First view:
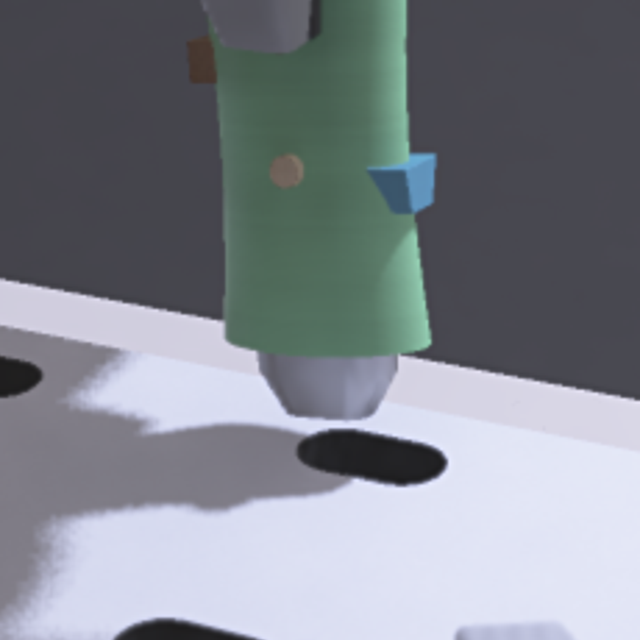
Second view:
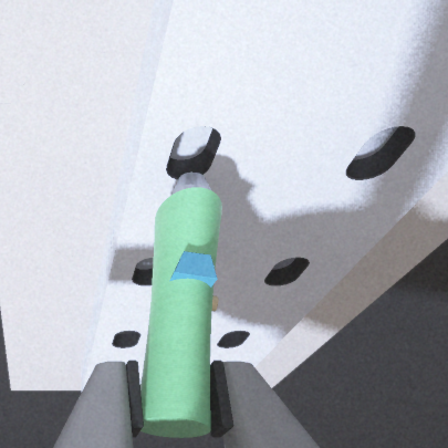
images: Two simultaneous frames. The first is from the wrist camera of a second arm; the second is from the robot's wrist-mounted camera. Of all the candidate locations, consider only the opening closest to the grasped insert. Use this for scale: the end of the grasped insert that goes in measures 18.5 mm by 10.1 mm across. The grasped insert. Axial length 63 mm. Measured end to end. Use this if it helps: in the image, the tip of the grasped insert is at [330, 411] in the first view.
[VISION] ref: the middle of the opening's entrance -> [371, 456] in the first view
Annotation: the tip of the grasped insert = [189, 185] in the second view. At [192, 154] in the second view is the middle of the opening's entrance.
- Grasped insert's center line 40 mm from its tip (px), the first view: [310, 93]
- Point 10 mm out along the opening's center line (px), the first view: [370, 387]
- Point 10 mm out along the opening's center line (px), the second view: [197, 185]
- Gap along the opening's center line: 5.3 mm
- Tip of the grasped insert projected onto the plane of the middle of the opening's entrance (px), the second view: [187, 169]
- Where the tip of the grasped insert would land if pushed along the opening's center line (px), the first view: [331, 447]
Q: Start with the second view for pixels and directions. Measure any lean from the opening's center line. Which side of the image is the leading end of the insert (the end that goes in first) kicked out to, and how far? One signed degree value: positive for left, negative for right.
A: -11°
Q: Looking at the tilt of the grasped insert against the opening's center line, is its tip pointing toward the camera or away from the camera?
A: Toward
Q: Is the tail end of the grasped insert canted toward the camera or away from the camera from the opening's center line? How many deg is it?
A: Away, 3°
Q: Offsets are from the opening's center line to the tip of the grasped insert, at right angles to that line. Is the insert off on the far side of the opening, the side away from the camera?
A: Yes
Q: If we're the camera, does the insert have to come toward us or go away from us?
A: toward us
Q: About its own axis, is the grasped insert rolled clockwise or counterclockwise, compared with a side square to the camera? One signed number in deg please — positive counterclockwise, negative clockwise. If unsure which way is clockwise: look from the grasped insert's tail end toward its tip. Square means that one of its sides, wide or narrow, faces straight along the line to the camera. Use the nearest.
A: -11
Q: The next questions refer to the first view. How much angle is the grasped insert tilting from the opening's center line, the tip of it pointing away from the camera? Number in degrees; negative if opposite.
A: -11
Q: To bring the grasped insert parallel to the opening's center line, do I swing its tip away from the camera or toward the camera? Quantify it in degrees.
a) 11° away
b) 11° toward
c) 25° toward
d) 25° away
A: a
